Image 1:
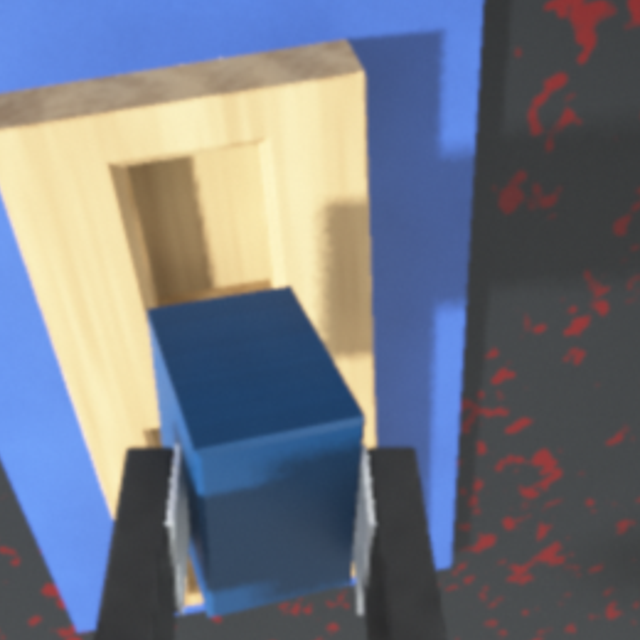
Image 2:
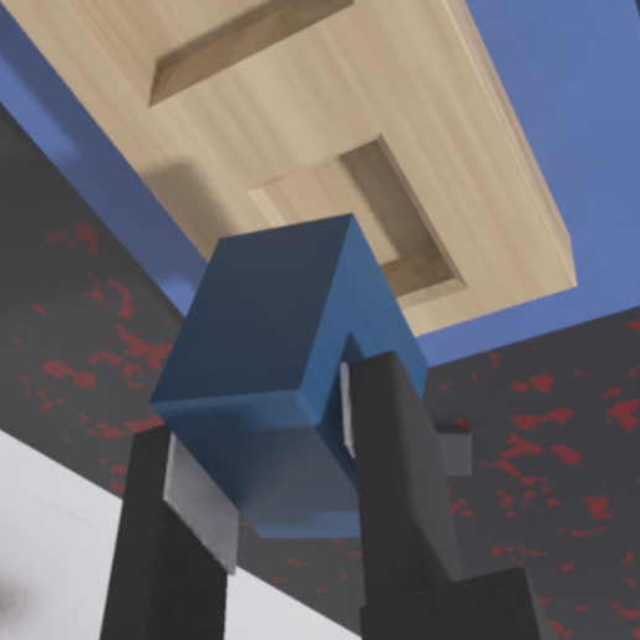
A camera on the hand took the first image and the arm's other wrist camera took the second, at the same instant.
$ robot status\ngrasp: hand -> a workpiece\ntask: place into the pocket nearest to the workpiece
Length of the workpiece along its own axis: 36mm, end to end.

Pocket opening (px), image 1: [206, 249]
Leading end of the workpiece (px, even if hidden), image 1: [223, 380]
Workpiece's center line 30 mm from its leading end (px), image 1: [271, 499]
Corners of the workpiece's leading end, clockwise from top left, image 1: [150, 309], [284, 287], [283, 440], [168, 464]
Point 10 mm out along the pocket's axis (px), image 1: [210, 277]
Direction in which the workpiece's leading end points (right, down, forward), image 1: [-0.28, -0.63, 0.73]
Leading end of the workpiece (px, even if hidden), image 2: [328, 300]
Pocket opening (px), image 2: [360, 240]
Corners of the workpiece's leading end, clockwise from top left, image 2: [227, 237], [351, 213], [423, 359], [310, 370]
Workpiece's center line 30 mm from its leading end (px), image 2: [286, 443]
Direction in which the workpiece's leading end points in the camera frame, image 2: [0.24, -0.76, 0.60]
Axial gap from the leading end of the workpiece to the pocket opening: 28 mm
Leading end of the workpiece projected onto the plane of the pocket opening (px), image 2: [341, 202]
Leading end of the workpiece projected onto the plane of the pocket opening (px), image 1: [209, 292]
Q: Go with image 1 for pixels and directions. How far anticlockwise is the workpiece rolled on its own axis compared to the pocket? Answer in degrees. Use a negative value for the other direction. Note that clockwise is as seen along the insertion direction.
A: -5.9
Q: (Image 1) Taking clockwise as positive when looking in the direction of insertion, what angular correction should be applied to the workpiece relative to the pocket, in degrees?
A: -5.9°
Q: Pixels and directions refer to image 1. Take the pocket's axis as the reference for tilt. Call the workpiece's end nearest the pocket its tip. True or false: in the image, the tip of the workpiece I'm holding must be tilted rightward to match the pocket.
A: True
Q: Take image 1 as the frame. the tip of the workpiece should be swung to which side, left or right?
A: right
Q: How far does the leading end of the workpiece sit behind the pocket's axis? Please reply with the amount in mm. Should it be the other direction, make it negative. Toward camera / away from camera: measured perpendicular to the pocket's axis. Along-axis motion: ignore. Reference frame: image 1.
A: +10
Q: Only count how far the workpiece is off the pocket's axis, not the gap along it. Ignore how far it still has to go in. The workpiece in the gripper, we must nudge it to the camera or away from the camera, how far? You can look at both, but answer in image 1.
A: To the camera, 10 mm.
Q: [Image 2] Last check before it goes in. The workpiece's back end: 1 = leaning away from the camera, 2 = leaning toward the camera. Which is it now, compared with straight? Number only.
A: 1
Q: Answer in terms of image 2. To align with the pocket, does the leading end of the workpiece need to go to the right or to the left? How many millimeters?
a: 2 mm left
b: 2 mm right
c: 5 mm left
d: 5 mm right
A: d
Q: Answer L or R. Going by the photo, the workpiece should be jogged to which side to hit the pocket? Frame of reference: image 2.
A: R
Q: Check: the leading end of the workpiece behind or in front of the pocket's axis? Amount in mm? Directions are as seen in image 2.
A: In front, 9 mm
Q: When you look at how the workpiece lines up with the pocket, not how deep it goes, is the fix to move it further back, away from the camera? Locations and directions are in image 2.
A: Yes
